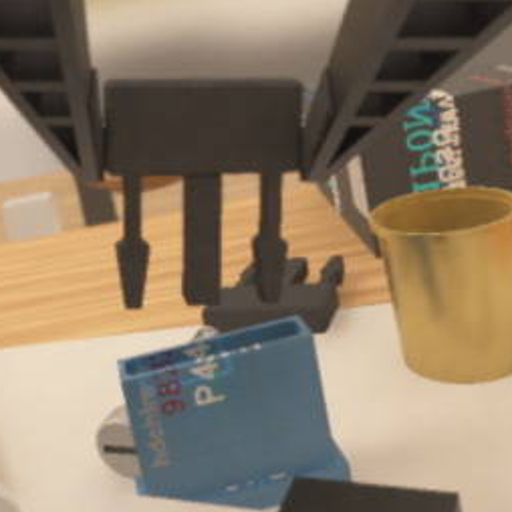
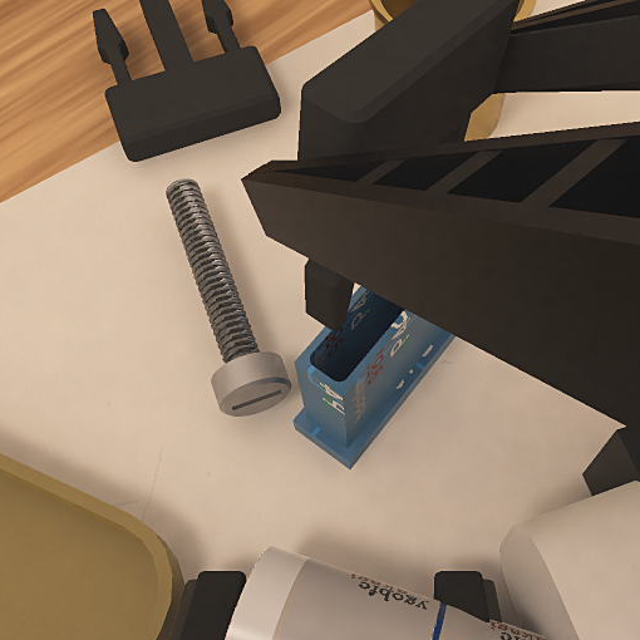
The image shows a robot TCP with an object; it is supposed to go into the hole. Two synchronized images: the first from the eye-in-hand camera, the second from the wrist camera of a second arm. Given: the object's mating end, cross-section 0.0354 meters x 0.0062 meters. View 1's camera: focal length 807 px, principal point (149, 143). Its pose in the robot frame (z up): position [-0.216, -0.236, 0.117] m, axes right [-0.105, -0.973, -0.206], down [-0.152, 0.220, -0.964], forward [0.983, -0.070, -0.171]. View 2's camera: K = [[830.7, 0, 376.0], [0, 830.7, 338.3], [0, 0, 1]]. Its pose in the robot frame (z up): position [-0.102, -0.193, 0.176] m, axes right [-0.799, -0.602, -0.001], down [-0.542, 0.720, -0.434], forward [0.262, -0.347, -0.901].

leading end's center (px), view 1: (201, 301)
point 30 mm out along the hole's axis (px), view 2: (390, 198)
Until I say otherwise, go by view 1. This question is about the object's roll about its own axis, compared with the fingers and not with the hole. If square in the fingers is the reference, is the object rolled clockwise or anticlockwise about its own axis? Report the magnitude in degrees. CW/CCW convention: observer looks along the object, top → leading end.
6.5° anticlockwise
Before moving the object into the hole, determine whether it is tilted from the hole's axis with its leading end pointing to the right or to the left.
left
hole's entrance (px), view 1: (212, 347)
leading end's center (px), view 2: (377, 264)
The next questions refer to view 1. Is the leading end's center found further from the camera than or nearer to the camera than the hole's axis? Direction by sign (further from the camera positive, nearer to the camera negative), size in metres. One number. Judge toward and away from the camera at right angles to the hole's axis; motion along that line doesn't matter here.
0.0022
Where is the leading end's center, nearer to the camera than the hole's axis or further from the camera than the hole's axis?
further
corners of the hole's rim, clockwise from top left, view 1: (123, 361), (293, 319), (304, 333), (126, 377)
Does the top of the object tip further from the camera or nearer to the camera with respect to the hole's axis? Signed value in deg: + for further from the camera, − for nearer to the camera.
1.2
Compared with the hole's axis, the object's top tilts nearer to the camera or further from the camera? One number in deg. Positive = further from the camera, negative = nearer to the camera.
1.2
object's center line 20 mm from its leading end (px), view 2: (393, 178)
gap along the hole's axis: 0.0093 m
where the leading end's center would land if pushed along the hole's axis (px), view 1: (209, 343)
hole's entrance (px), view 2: (387, 297)
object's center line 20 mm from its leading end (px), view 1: (202, 206)
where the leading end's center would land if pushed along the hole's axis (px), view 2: (377, 291)
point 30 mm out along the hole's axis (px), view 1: (183, 208)
